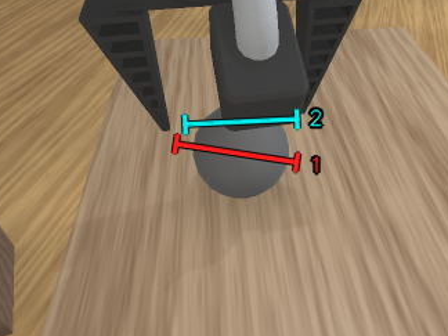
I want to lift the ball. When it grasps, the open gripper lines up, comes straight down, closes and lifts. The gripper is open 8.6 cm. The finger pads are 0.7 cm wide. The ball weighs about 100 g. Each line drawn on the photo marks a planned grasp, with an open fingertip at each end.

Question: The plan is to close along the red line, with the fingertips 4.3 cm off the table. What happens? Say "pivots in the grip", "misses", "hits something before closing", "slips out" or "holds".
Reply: holds
